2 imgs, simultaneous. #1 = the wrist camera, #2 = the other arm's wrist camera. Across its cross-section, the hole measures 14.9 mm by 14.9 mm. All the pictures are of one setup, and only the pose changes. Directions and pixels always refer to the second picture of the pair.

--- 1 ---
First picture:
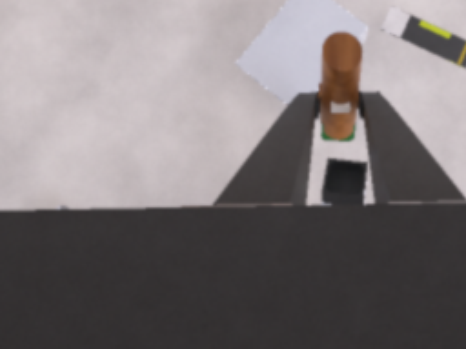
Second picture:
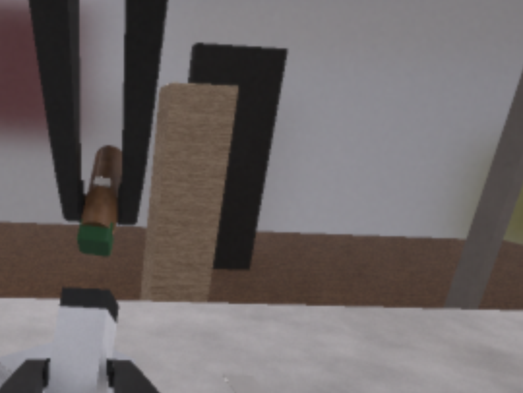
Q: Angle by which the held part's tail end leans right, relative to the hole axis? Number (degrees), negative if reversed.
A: 2
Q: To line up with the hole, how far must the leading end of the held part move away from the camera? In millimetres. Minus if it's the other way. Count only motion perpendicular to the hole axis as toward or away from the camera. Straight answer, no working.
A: -8.0
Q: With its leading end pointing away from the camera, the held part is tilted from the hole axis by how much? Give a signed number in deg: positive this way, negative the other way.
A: -2
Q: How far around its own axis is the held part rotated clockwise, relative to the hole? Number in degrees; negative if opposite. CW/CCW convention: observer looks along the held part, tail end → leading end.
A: -8
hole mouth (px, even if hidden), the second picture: (91, 296)
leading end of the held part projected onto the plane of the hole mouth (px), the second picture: (85, 302)
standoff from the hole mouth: 22.9 mm

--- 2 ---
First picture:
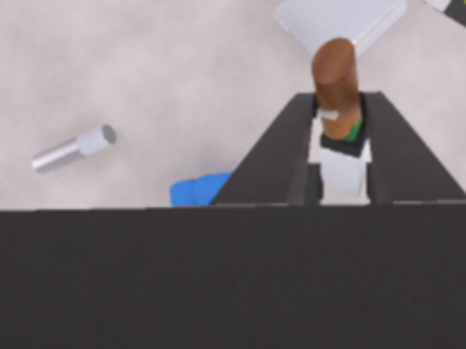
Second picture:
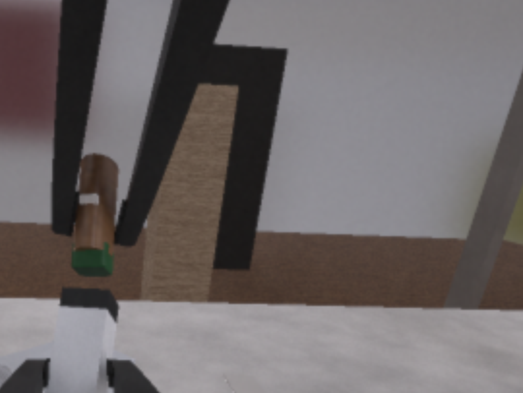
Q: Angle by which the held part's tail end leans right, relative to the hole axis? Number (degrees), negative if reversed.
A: -4
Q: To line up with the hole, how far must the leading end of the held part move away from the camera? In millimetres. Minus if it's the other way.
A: 5.1
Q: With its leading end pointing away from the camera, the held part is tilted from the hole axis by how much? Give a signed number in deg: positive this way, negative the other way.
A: 6
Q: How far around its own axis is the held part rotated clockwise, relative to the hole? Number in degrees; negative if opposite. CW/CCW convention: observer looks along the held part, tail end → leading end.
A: 2
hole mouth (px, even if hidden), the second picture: (91, 296)
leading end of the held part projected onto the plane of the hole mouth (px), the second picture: (88, 291)
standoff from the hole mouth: 7.8 mm

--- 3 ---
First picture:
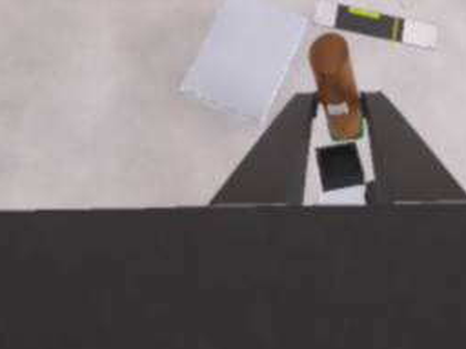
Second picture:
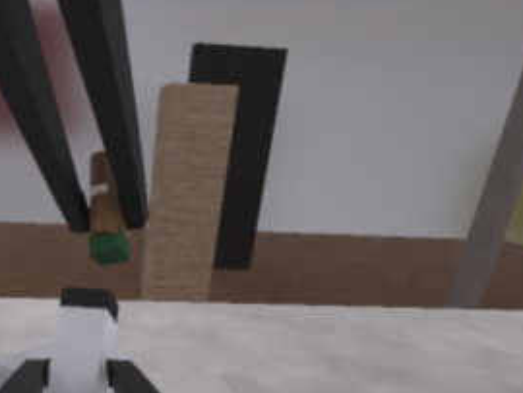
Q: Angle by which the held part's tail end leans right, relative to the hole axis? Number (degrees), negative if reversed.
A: -8
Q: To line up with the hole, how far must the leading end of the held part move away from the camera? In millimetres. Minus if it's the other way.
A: -1.2
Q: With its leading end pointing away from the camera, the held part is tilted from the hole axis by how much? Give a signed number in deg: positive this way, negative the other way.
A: -3
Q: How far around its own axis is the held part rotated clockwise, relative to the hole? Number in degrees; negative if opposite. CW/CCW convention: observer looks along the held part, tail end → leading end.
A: 11
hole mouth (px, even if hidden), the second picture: (91, 296)
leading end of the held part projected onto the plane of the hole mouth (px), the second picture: (103, 299)
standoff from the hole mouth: 17.1 mm
